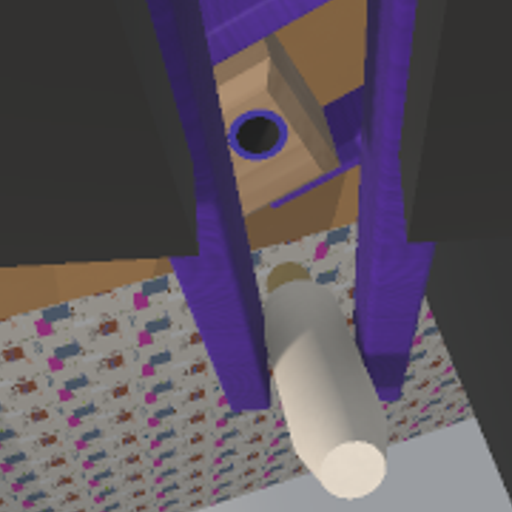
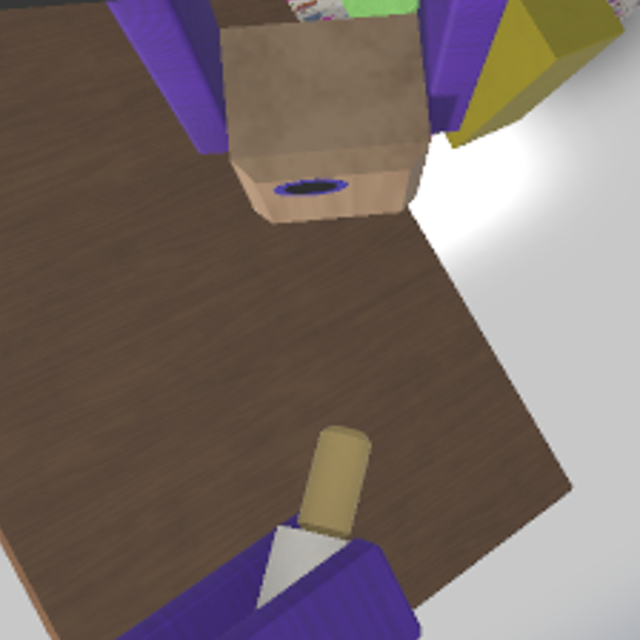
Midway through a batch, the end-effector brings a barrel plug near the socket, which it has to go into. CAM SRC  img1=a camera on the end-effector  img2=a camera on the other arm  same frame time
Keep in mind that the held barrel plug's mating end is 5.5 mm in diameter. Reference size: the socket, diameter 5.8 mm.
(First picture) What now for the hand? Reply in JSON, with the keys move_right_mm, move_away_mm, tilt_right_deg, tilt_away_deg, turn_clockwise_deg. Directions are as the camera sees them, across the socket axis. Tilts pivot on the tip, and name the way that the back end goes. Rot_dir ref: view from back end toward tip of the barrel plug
{"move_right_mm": 1.1, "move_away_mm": -1.9, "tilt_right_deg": -2, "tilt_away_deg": 21, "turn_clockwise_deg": 0}
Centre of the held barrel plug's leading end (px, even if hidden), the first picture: (288, 281)
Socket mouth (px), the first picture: (258, 135)
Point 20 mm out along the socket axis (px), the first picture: (285, 235)
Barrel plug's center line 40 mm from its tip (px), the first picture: (344, 446)
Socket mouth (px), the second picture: (310, 187)
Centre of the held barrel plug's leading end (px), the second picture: (348, 430)
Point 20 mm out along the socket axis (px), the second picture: (328, 375)
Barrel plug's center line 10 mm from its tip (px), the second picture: (324, 526)
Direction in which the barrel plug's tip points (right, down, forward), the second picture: [0.22, -0.92, 0.31]
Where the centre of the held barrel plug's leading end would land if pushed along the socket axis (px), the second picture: (325, 189)
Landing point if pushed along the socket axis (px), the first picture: (253, 148)
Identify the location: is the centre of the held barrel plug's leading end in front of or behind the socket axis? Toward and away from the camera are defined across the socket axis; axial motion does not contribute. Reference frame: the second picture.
Behind
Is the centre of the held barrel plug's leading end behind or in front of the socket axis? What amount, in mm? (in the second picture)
Behind, 1.6 mm
